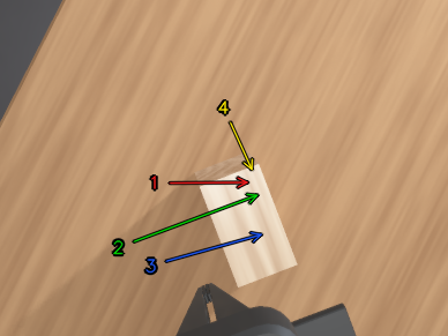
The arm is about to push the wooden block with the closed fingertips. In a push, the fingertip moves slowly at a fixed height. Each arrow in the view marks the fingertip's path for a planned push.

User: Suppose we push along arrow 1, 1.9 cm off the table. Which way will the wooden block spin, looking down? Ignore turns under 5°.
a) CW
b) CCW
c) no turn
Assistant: a
